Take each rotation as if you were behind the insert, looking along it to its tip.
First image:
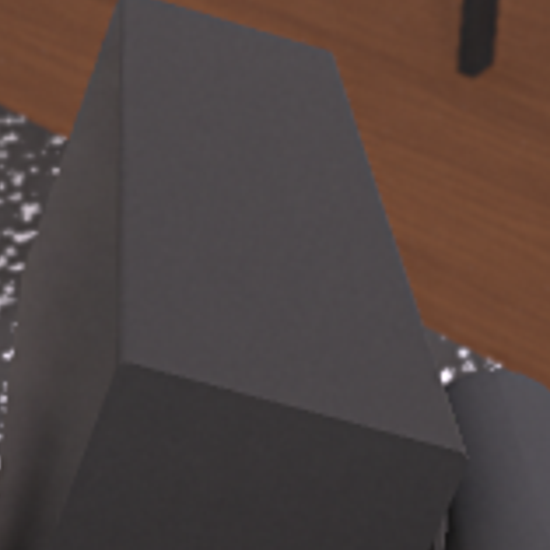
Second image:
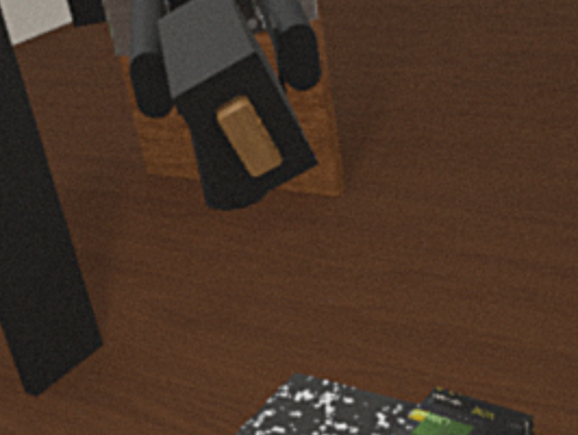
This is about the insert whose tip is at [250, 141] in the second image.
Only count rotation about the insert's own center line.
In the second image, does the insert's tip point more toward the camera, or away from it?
Toward

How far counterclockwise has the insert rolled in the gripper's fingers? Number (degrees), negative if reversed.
-19
